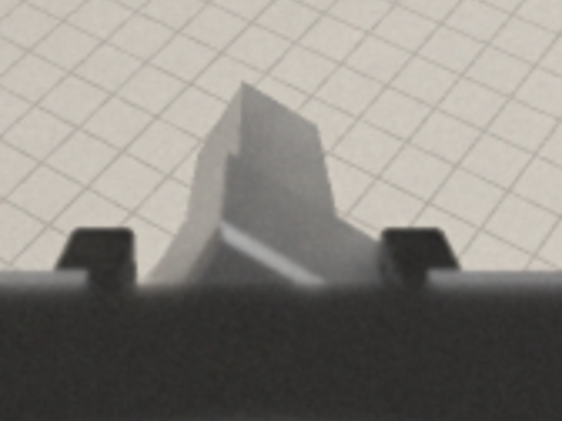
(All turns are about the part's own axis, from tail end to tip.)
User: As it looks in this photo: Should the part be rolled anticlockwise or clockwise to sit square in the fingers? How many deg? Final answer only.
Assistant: 31° anticlockwise

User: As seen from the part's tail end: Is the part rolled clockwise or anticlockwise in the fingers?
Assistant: Clockwise
